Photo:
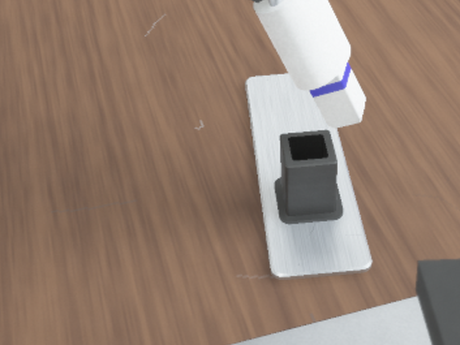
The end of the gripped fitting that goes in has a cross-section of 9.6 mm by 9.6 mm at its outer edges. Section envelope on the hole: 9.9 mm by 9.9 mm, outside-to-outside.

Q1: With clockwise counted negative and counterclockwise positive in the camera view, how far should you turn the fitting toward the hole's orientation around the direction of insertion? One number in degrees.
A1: +19°

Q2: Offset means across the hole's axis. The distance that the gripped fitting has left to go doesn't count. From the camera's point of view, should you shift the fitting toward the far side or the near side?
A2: The near side

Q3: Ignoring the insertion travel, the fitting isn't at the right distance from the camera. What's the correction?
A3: Bring it closer to the camera.

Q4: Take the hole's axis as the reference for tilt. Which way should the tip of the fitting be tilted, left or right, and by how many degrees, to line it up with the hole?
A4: Left, 25 degrees

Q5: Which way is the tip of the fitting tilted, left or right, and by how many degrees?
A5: Right, 25 degrees

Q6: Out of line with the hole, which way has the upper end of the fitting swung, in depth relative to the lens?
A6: Away from the lens

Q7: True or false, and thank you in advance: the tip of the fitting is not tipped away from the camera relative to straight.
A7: True

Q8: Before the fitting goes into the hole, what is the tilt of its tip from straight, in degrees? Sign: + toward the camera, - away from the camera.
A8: +6°

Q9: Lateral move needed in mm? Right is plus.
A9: -10.9 mm

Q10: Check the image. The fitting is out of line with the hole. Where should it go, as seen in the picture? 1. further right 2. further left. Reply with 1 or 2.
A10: 2
